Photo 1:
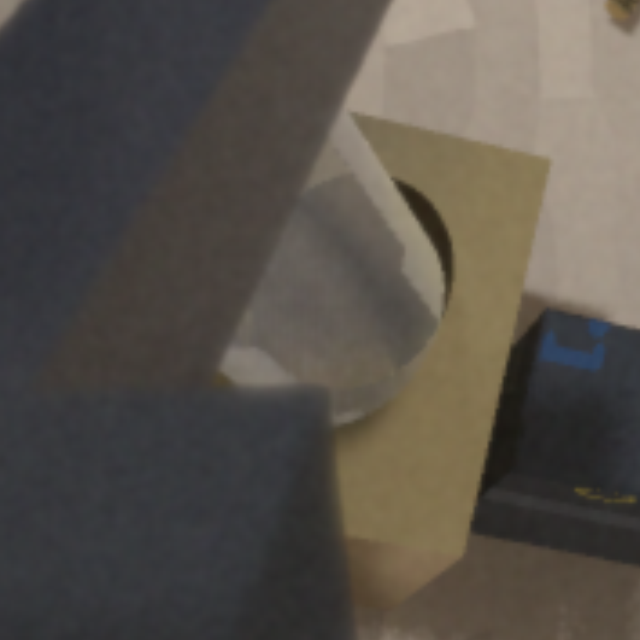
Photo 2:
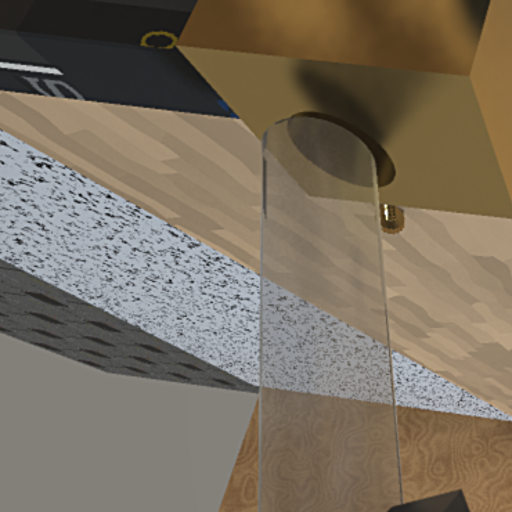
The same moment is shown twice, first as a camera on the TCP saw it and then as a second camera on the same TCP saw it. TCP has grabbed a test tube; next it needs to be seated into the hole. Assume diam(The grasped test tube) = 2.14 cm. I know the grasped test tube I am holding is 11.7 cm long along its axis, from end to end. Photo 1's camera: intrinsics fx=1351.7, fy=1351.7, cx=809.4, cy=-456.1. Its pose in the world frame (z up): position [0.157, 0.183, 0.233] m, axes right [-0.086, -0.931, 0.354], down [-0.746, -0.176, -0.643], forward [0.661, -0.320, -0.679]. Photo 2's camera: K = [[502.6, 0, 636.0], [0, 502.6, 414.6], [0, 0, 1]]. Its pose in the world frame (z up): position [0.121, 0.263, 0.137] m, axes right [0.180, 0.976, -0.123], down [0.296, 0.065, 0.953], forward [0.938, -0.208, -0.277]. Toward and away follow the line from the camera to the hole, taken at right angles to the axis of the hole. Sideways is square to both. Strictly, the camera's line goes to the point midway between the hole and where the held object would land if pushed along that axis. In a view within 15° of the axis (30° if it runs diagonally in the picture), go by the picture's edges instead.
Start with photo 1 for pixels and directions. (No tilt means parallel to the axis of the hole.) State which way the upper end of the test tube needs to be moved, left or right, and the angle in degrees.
Right, 20 degrees
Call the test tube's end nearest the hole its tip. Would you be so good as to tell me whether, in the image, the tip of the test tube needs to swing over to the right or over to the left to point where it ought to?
It needs to swing 20° over to the left.
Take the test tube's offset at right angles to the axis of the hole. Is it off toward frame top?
No
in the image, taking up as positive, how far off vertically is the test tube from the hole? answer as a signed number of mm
-5.4 mm
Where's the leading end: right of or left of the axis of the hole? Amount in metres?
Left, 0.0004 m
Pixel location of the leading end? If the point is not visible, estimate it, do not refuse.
[346, 313]
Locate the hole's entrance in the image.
[354, 275]
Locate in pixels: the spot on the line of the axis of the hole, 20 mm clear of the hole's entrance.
[378, 223]
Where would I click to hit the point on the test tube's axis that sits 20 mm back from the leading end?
[297, 260]
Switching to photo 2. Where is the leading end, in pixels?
[321, 156]
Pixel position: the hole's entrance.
[343, 152]
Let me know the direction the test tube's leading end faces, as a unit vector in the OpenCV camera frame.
[-0.22, -0.92, 0.31]
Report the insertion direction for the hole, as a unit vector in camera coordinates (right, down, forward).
[0.12, -0.95, 0.28]
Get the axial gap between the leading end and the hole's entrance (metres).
0.0063 m
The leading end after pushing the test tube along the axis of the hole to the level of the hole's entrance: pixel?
[329, 134]
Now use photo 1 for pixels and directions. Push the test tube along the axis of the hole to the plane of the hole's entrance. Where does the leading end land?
[339, 328]
